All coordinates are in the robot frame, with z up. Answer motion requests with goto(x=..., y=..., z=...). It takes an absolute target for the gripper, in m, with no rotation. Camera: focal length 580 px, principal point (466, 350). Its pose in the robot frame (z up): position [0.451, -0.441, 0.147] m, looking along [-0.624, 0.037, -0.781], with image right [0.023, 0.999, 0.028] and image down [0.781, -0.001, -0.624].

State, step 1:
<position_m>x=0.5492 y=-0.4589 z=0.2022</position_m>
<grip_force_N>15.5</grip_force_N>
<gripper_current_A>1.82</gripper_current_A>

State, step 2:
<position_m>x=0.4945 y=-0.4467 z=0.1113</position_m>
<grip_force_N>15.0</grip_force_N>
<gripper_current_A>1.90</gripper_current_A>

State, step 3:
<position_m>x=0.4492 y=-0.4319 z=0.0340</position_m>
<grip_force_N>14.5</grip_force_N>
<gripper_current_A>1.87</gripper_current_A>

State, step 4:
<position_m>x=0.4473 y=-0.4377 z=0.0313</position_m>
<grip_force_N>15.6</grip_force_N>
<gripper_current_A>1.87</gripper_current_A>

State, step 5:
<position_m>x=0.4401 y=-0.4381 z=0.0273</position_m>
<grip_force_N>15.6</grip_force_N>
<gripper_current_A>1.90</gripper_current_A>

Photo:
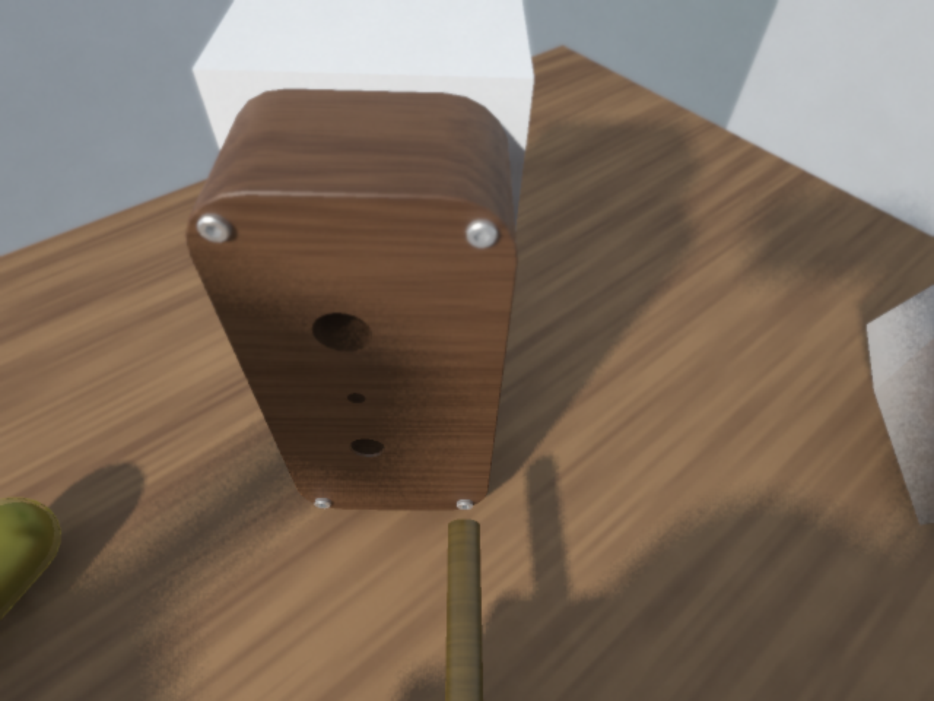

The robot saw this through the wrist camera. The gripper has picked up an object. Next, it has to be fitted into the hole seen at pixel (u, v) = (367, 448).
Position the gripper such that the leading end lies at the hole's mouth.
goto(x=0.4258, y=-0.4590, z=0.0351)
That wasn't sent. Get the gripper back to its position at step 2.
goto(x=0.4945, y=-0.4467, z=0.1113)
